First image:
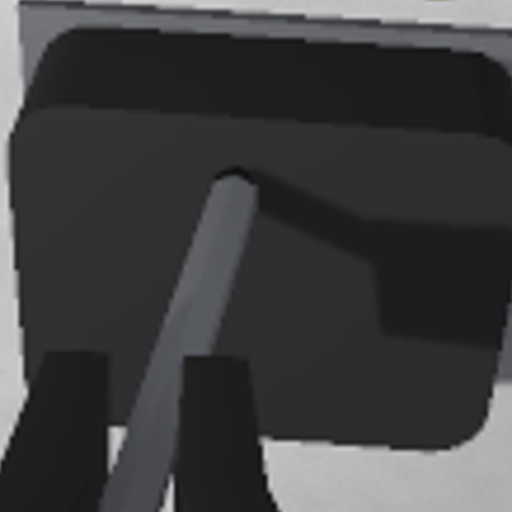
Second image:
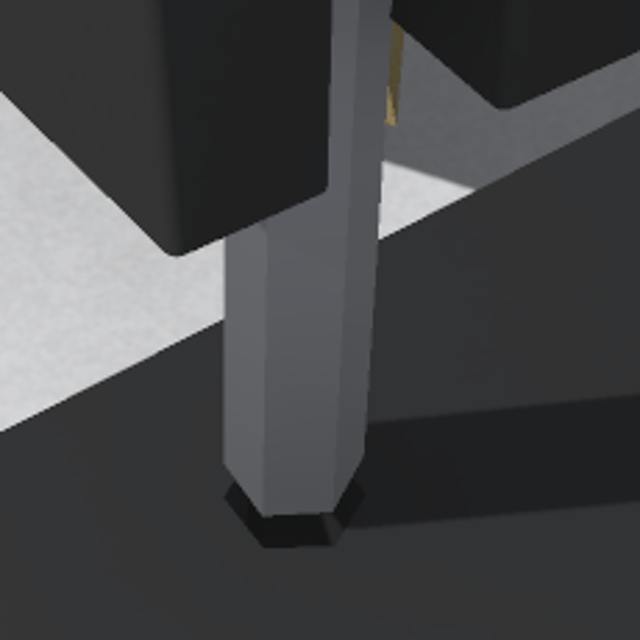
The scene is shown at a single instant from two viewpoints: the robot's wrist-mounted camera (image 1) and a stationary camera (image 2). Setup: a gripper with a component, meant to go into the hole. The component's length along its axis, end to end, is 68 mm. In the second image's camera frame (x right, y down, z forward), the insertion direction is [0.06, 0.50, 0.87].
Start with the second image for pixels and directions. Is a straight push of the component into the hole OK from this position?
Not yet. Swing the component's back end 3° to the right and 9° further from the camera, pivoting on its leading end. Move the component 0.5 mm nearer to the camera. Then slide it straight in.
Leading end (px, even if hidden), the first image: [236, 192]
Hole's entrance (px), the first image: [236, 186]
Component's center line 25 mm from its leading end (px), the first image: [200, 298]
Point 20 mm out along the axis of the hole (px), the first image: [227, 260]
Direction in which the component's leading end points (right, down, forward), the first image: [0.22, -0.64, 0.74]
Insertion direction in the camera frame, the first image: [0.08, -0.58, 0.81]
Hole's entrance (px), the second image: [294, 496]
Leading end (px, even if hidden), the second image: [293, 463]
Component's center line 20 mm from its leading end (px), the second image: [298, 308]
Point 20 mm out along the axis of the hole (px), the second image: [322, 298]
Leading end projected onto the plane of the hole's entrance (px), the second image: [290, 488]
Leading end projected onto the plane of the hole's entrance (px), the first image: [237, 183]
